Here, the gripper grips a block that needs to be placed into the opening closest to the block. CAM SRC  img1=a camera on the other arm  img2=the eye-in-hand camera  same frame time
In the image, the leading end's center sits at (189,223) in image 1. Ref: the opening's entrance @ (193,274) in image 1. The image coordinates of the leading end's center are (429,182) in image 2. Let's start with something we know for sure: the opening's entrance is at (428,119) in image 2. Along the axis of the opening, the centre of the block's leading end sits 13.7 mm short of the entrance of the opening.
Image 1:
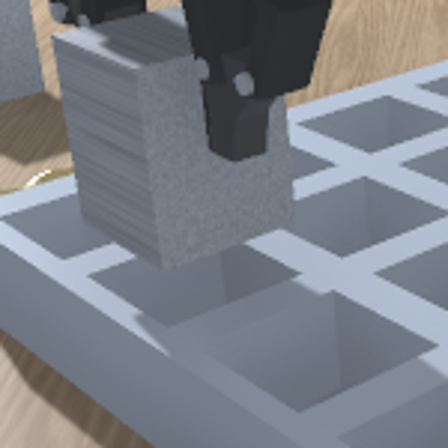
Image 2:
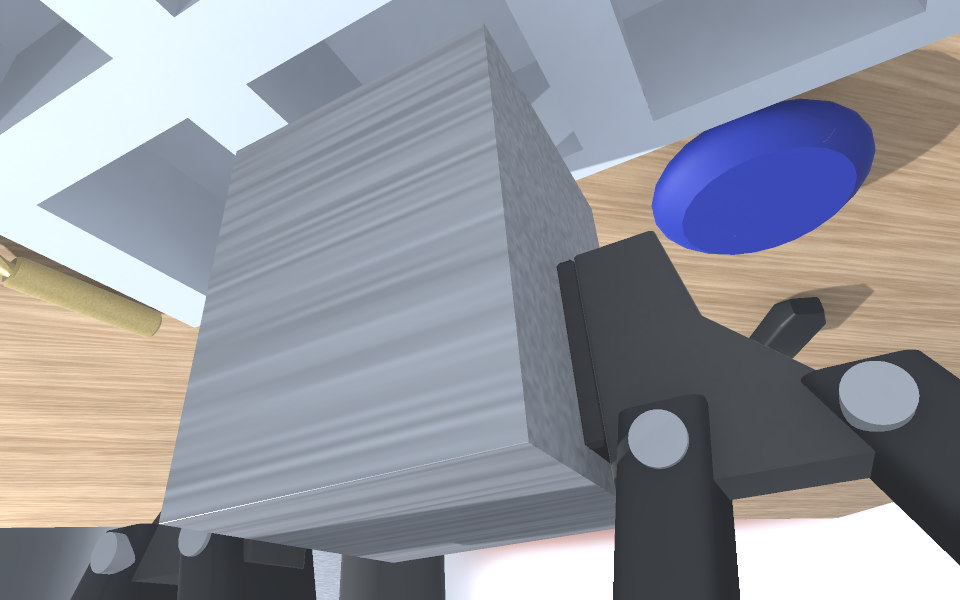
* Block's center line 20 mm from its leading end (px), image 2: (432,300)
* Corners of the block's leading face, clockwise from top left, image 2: (236,151), (483,21), (591,208), (396,279)
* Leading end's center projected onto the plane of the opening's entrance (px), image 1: (196,274)
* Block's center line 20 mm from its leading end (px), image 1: (179,145)
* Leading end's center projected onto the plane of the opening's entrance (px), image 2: (427,116)

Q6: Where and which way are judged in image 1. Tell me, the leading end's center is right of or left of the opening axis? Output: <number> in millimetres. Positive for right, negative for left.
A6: 0.6

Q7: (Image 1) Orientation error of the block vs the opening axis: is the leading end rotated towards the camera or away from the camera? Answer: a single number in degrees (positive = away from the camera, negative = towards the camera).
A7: 0

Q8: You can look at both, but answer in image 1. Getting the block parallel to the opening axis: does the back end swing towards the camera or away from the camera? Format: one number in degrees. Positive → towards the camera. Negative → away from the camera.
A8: 0
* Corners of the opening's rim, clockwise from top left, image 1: (85,275), (216,228), (302,273), (167,328)
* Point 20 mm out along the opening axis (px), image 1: (183,200)
